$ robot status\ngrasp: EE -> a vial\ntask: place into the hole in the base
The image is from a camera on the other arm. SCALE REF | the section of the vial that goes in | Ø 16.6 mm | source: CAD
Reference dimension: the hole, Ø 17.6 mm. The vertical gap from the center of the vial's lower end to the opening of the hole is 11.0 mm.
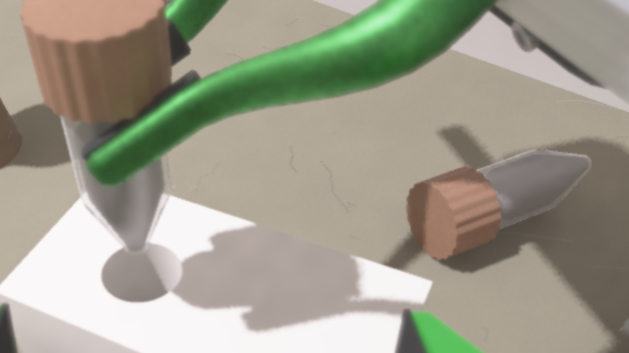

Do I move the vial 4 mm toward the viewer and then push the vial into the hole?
Not yet. That move goes the wrong way. Move the vial 4 mm away from the viewer. Then slide it straight in.
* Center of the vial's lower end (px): (136, 247)
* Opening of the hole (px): (141, 271)
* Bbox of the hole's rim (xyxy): [100, 242, 181, 303]
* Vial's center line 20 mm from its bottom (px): (122, 168)
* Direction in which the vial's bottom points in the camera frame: [0.05, 0.63, 0.78]
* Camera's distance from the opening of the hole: 14.9 cm
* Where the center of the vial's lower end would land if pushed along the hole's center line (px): (143, 283)
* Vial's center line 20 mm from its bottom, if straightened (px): (122, 168)
